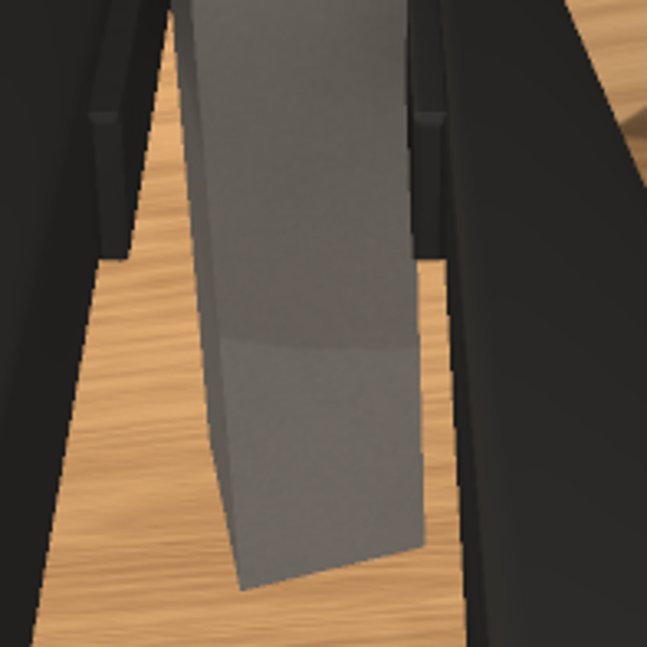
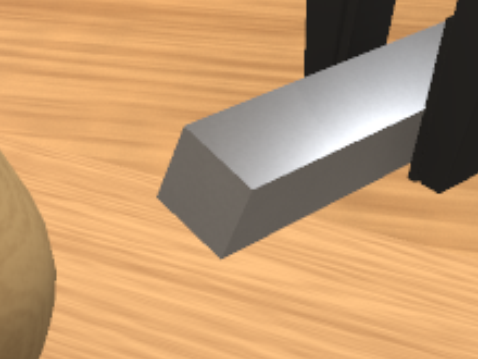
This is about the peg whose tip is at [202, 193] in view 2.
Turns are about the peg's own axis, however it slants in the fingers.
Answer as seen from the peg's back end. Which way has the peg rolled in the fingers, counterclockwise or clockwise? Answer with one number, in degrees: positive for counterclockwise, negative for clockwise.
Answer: +14
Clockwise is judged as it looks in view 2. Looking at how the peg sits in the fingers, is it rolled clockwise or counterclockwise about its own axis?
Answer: Clockwise
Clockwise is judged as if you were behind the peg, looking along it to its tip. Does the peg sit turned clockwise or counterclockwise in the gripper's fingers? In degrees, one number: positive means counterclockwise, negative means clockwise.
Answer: +14
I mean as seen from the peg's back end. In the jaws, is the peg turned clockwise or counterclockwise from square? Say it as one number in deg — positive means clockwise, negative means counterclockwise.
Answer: -14
